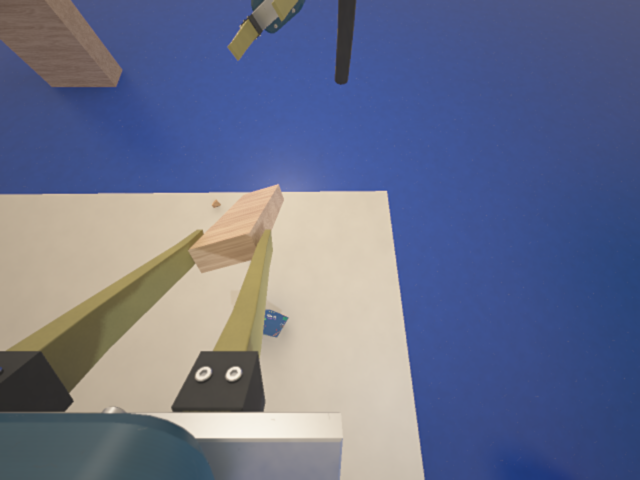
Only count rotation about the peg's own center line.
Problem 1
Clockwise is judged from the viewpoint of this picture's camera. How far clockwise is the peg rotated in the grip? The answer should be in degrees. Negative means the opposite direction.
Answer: -16
